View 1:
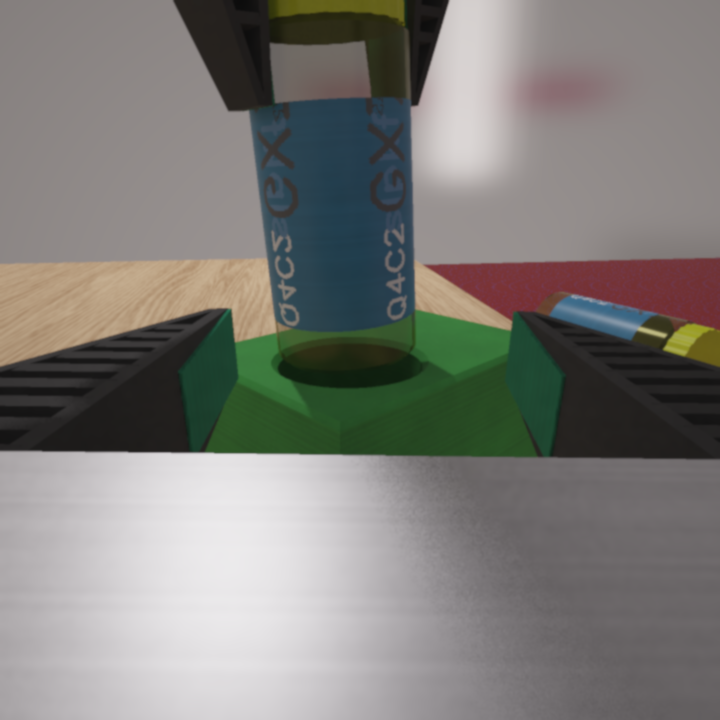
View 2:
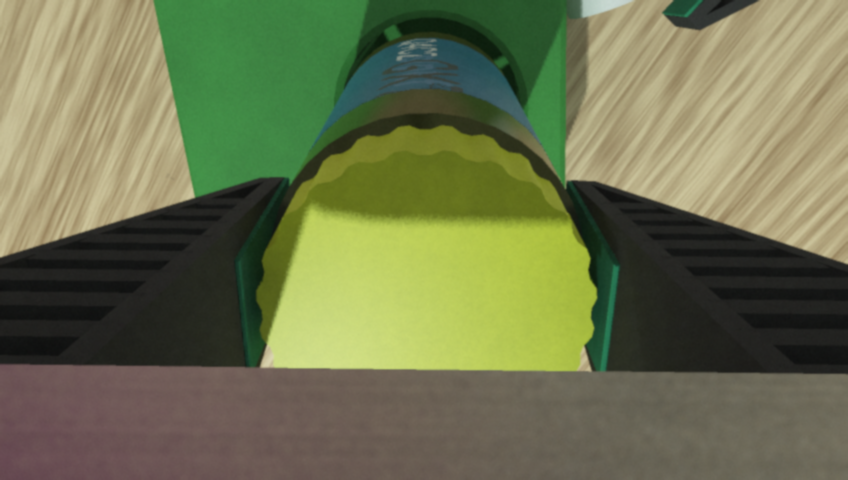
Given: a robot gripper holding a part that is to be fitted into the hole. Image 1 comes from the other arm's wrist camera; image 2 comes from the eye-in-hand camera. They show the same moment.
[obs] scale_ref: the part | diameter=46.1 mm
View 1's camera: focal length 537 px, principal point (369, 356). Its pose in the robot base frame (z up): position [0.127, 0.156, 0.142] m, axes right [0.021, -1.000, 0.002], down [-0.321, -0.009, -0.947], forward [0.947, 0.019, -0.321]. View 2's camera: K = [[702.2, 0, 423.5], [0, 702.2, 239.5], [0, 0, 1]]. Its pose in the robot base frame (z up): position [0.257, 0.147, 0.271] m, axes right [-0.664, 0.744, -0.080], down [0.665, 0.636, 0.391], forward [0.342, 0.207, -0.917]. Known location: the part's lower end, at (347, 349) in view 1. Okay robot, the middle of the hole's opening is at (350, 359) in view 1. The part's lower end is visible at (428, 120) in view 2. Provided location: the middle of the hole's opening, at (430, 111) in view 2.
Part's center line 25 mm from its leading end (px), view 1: (342, 276)
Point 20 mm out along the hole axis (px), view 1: (349, 300)
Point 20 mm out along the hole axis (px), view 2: (424, 130)
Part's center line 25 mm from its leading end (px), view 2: (428, 145)
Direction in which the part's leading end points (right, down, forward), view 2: [0.01, -0.39, 0.92]
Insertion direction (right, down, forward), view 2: [0.08, -0.39, 0.92]
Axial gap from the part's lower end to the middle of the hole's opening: 3 mm
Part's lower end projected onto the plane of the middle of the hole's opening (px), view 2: (429, 117)
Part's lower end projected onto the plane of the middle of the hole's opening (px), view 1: (347, 357)
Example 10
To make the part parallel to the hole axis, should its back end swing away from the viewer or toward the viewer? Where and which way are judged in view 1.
Away
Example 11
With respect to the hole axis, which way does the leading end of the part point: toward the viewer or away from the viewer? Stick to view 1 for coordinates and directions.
Away
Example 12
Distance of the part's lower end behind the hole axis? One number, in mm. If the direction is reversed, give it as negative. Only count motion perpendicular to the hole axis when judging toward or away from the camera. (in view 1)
1
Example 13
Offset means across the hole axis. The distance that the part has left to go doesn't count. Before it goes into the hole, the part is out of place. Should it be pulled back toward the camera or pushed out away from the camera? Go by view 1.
Pulled back
